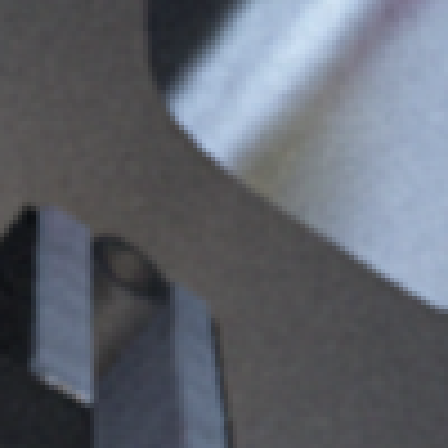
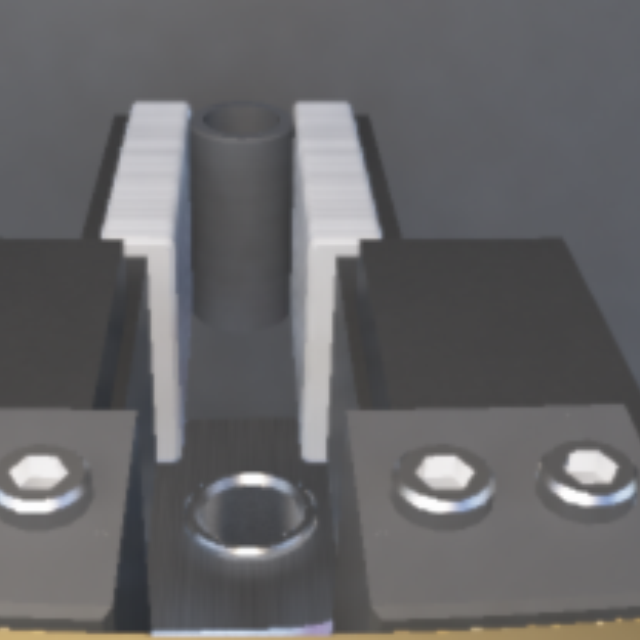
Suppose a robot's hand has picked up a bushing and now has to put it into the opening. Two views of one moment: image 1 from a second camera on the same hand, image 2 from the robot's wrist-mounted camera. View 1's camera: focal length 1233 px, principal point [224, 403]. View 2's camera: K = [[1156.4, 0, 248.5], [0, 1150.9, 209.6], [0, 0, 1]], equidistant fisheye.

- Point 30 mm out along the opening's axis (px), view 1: [108, 328]
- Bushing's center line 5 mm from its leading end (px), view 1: [107, 298]
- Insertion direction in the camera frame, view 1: [0.60, -0.65, -0.47]
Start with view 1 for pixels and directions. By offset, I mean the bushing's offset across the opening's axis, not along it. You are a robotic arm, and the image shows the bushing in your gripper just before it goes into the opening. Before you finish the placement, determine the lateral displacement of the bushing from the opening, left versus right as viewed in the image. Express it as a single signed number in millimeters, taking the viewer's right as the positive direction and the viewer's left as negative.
-2.2 mm
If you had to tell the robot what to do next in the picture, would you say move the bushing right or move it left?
I'd say move it right.
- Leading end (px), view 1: [132, 269]
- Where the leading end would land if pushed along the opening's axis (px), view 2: [248, 476]
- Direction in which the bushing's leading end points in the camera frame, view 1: [0.63, -0.65, -0.44]
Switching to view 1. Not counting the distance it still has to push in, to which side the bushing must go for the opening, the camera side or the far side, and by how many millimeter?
To the camera side, 6.1 mm.
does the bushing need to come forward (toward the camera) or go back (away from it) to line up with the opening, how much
forward, 6.1 mm
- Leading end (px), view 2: [241, 305]
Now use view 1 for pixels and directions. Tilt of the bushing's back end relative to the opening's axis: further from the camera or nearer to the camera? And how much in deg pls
2 deg nearer
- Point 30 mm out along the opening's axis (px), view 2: [241, 296]
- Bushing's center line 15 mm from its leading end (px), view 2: [241, 188]
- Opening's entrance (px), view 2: [250, 508]
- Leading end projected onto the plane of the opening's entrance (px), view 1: [264, 106]
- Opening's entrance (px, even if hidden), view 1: [269, 133]
